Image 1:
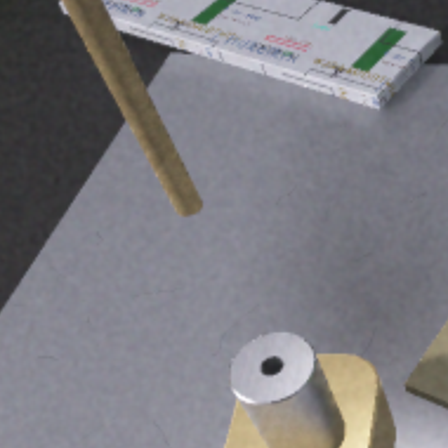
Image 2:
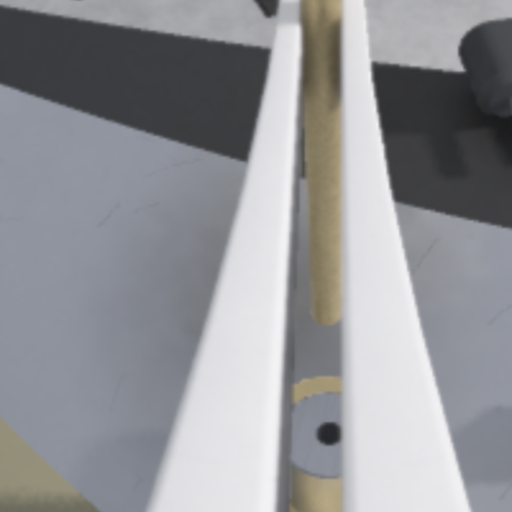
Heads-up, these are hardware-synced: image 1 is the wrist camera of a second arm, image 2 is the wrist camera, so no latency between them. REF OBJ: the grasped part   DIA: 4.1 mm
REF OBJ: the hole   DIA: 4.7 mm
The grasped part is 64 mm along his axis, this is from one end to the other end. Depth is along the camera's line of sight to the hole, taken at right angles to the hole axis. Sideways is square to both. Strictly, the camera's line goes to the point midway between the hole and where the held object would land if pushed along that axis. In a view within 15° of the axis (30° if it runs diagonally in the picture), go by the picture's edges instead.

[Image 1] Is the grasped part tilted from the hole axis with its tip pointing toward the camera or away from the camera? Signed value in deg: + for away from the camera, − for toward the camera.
0
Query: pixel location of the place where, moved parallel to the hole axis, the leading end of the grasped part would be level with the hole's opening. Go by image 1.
(272, 366)
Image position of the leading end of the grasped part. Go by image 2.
(326, 313)
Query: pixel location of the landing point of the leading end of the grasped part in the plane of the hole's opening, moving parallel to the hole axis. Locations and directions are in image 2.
(329, 433)
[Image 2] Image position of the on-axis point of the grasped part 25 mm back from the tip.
(324, 203)
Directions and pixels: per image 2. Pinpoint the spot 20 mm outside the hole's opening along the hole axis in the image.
(328, 383)
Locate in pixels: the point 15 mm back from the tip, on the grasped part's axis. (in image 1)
(145, 122)
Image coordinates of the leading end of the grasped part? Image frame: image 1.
(189, 206)
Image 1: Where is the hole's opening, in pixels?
(272, 366)
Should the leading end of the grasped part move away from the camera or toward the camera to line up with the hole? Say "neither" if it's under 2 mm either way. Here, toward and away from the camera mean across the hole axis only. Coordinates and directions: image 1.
neither
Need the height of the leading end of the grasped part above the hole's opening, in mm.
42 mm
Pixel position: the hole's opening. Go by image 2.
(329, 433)
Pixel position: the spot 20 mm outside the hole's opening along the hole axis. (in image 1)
(237, 299)
